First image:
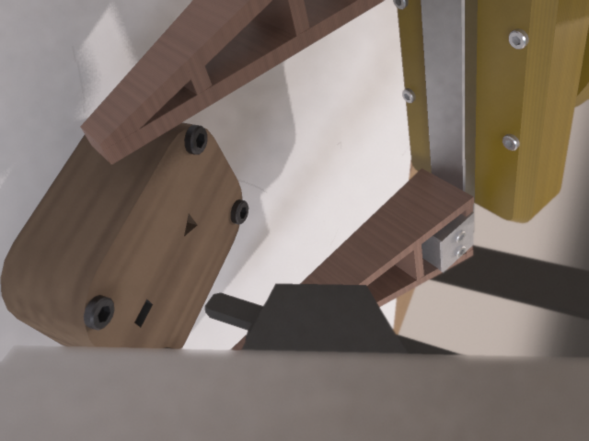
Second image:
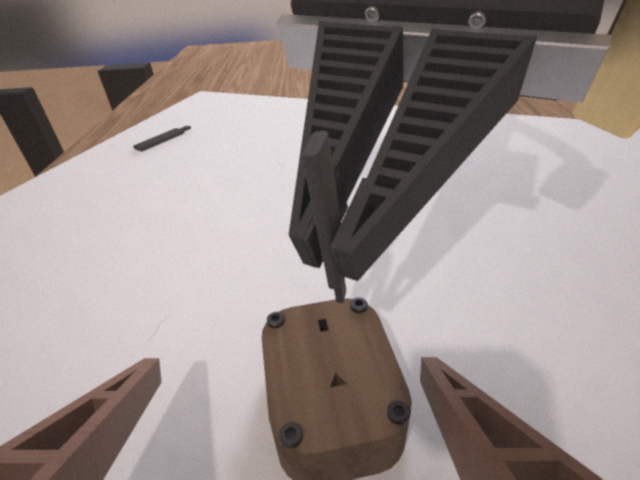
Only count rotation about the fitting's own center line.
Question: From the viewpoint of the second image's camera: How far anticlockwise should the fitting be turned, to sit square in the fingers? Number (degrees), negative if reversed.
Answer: -12.4
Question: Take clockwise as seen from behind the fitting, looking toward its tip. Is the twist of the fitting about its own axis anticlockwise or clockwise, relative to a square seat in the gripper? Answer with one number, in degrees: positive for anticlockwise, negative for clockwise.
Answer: 12.4
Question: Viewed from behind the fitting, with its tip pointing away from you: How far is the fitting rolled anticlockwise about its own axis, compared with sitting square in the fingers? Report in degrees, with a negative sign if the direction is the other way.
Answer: 12.4
